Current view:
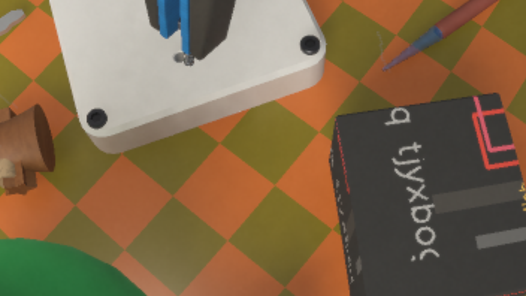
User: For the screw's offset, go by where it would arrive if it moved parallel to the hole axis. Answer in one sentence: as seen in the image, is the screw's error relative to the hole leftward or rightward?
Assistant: Its error is rightward.

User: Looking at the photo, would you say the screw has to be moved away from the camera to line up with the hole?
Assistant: Yes

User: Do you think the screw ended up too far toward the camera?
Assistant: Yes
